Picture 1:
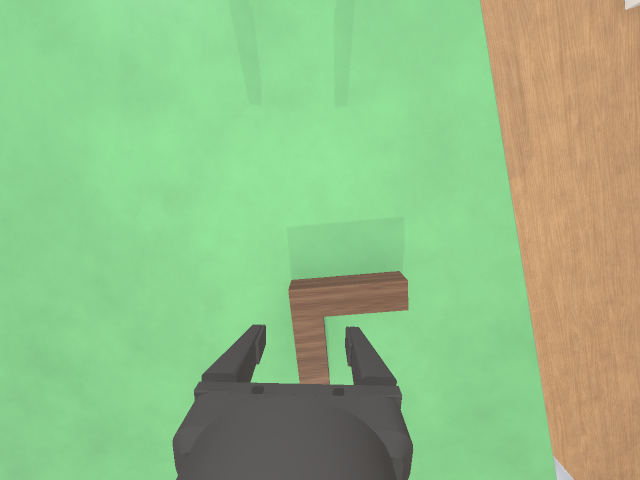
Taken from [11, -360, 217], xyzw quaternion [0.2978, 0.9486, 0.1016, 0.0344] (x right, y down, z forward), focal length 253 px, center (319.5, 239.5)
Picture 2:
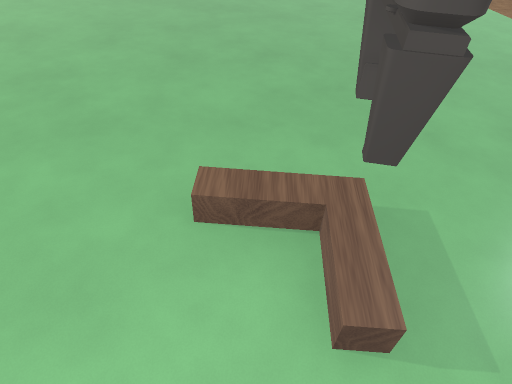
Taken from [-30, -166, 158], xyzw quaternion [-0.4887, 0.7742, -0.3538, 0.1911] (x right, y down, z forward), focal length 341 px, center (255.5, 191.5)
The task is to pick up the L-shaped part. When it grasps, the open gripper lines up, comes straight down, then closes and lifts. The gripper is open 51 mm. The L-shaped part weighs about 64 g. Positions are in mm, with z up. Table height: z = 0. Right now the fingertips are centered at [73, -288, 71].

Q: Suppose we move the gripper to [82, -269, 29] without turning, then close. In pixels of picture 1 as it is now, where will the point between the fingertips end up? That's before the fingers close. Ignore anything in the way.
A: [313, 327]

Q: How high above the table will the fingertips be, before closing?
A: 29 mm

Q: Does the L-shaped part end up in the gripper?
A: No

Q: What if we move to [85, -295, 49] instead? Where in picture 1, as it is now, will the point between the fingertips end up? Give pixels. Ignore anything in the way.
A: [289, 318]

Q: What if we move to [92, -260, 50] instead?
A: [308, 359]

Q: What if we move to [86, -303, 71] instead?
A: [276, 327]

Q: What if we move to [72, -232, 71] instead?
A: [355, 394]
